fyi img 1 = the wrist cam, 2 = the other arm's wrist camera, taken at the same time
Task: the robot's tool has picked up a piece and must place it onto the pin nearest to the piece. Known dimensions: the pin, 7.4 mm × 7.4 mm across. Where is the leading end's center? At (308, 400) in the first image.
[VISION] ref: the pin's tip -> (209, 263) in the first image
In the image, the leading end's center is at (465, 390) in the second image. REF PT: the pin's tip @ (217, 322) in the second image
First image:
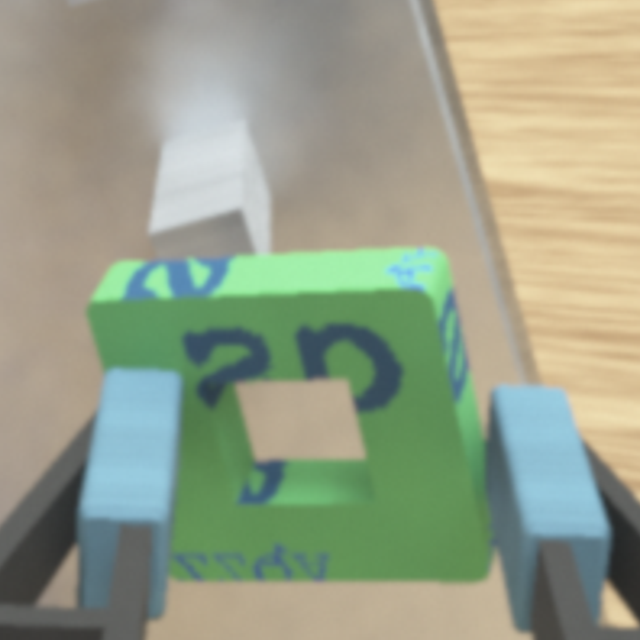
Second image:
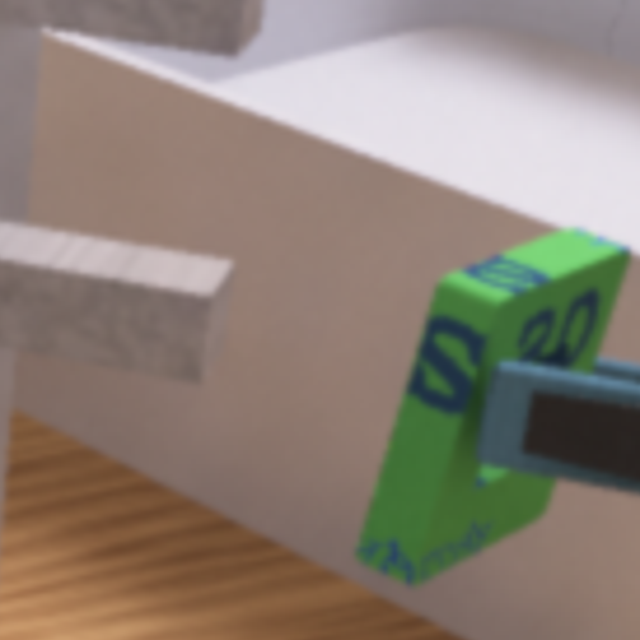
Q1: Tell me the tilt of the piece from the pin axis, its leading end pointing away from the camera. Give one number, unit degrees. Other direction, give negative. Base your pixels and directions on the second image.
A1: +14.3

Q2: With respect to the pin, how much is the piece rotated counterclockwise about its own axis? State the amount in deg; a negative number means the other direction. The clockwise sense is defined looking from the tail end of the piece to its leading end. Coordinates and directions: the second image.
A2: -5.5

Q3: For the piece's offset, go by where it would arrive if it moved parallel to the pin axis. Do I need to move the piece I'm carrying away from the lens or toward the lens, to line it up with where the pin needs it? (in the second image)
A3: I need to move it toward the lens.

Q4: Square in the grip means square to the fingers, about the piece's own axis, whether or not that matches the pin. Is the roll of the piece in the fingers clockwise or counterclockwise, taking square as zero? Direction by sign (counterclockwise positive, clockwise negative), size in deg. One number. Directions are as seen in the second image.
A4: +15.7
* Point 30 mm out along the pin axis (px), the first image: (195, 447)
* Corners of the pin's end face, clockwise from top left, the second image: (234, 261), (224, 349), (201, 384), (211, 295)
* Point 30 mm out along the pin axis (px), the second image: (622, 395)
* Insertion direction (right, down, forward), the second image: [-0.91, -0.19, 0.36]
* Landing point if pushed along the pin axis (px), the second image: (230, 347)
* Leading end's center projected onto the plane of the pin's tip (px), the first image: (304, 294)

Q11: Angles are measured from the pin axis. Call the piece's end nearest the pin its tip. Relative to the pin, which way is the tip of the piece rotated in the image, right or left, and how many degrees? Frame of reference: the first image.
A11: Right, 15.2 degrees

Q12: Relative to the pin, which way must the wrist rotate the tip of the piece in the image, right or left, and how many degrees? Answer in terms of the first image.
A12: Left, 15.2 degrees
